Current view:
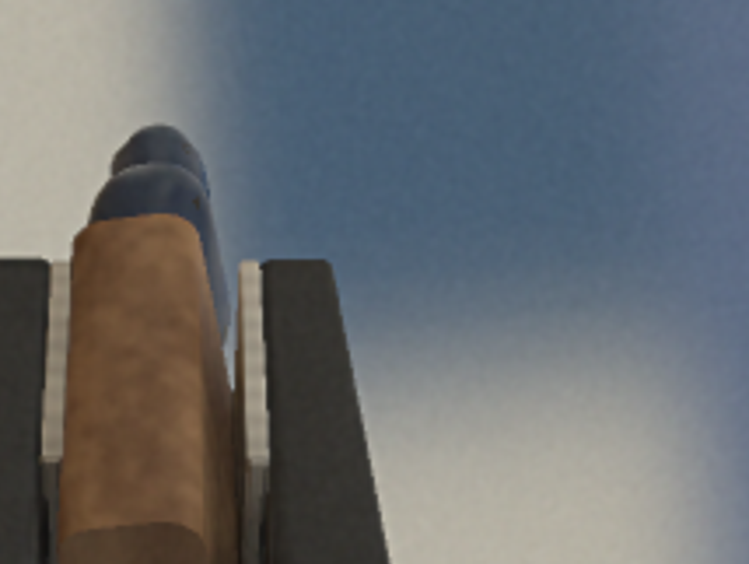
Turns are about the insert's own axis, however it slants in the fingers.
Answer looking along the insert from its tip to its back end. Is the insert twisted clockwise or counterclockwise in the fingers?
Clockwise
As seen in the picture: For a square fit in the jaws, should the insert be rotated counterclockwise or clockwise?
Clockwise
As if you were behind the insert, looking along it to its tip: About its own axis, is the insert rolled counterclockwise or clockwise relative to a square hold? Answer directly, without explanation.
Counterclockwise
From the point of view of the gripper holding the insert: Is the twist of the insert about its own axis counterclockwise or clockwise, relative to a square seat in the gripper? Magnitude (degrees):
10 deg counterclockwise
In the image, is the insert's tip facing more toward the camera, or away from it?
Away
